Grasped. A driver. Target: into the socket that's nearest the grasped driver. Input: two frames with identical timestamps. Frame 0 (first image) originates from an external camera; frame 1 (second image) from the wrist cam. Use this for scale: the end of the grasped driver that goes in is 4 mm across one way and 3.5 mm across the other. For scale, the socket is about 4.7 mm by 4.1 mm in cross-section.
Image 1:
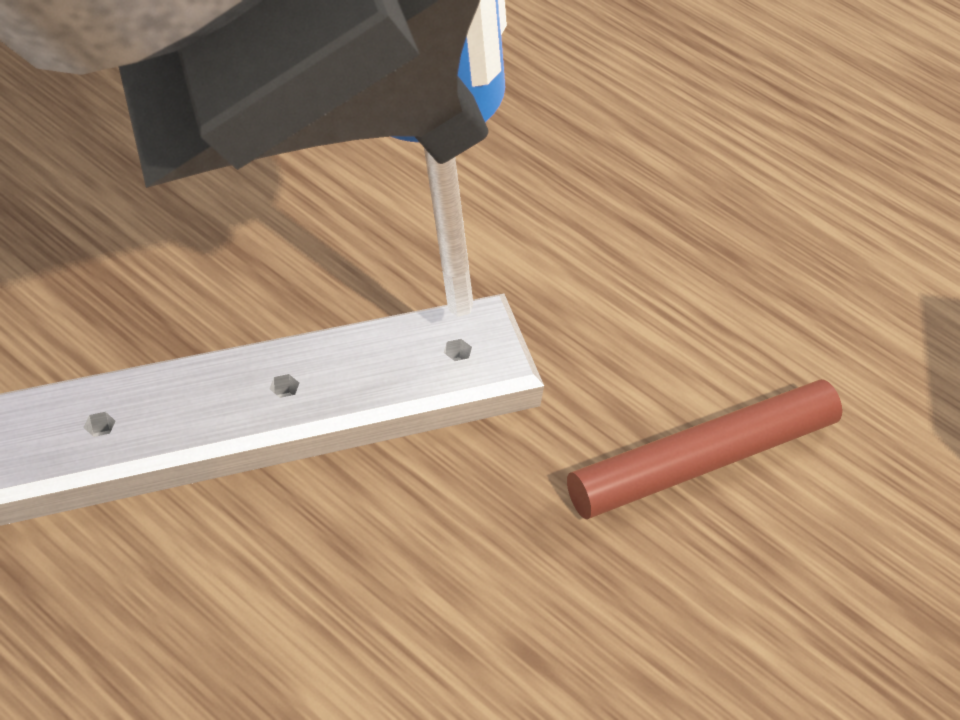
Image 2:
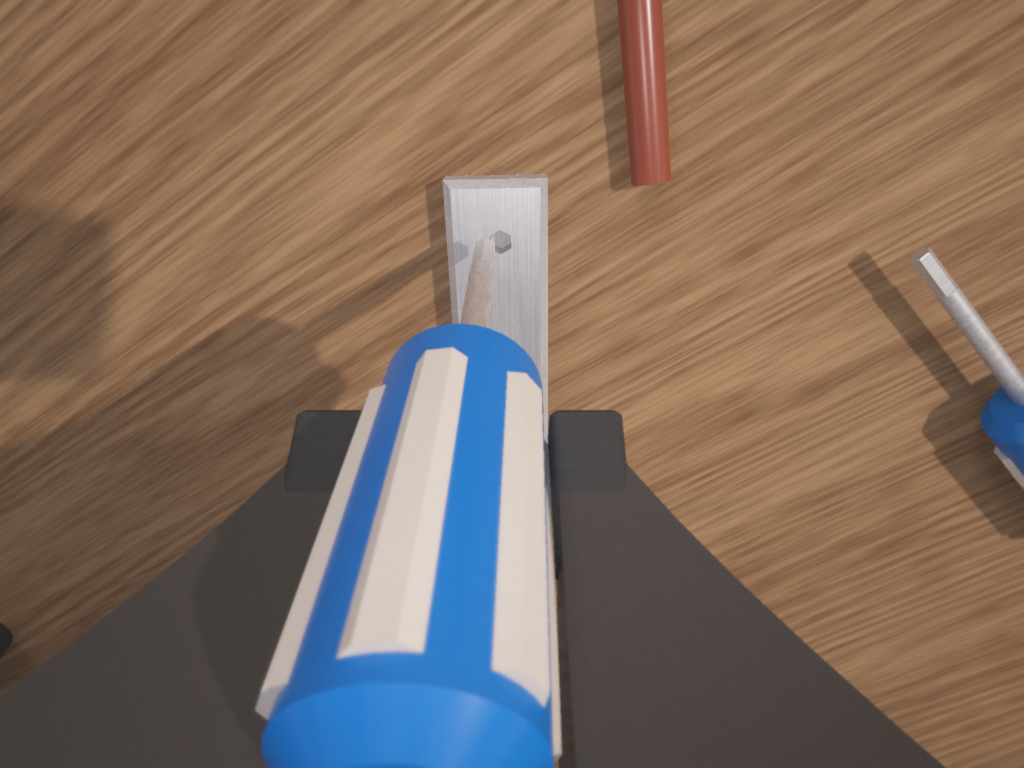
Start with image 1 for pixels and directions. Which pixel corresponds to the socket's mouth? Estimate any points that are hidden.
(457, 349)

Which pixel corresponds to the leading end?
(461, 307)

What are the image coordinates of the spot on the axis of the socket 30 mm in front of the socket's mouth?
(472, 217)

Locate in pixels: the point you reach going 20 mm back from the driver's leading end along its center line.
(449, 221)

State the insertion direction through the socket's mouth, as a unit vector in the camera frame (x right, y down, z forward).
[-0.08, 0.61, 0.79]

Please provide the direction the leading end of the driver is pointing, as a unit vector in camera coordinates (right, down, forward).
[0.07, 0.58, 0.81]

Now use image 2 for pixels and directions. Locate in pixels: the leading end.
(485, 247)

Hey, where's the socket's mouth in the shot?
(500, 242)

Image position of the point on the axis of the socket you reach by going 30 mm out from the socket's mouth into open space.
(494, 287)

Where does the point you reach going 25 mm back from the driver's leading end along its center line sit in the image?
(475, 312)

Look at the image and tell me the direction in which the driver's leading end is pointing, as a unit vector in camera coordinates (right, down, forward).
[0.01, -0.57, 0.82]

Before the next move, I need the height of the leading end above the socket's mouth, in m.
0.0072

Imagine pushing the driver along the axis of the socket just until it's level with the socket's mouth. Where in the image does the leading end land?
(487, 238)

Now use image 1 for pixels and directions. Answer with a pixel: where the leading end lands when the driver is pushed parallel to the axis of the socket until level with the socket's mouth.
(457, 337)

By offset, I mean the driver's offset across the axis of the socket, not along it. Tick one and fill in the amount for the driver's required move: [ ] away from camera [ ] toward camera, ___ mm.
Toward camera, 2.6 mm

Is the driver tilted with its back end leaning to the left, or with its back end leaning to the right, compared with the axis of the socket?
Left

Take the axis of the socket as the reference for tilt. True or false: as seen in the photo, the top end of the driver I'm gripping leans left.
True

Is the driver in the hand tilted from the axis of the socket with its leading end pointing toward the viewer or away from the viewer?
Away
